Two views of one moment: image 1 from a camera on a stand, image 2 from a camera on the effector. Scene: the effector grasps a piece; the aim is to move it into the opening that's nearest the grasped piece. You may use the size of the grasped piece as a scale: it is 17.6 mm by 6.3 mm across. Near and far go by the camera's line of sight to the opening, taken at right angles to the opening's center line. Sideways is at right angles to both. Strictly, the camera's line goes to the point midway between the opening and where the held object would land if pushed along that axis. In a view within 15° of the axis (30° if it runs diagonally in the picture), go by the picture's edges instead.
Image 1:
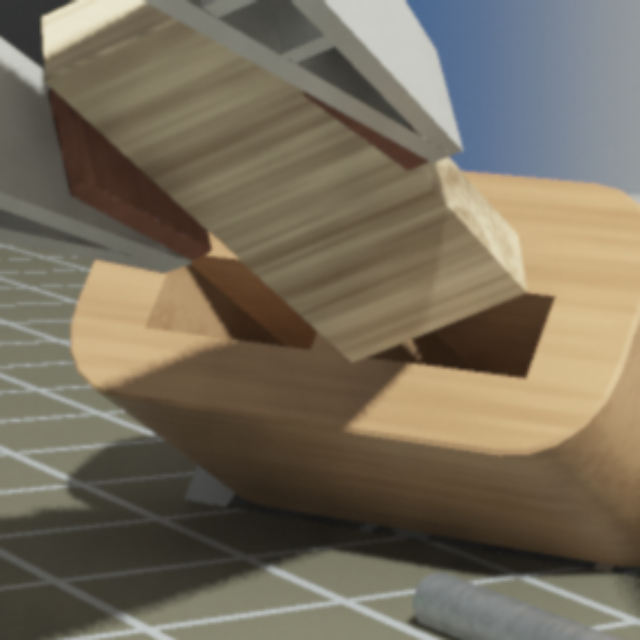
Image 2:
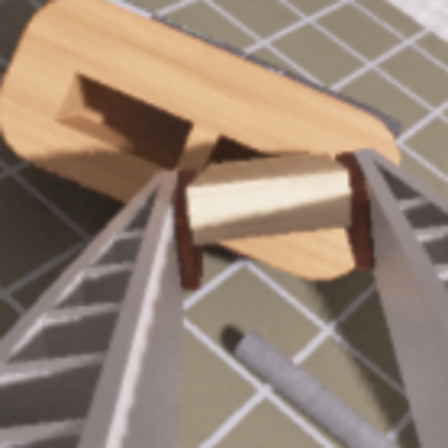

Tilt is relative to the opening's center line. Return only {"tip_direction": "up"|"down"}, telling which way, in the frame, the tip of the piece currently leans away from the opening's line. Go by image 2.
{"tip_direction": "down"}
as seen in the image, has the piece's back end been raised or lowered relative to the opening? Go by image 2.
it's been raised.
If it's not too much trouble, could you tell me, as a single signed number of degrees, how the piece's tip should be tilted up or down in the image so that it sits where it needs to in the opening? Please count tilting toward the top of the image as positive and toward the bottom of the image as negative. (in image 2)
+2°
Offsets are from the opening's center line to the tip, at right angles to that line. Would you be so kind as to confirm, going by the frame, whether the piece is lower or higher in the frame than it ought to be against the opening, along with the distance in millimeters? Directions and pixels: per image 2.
Higher, 0.9 mm
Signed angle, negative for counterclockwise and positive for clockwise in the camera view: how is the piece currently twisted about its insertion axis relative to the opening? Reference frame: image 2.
-30°
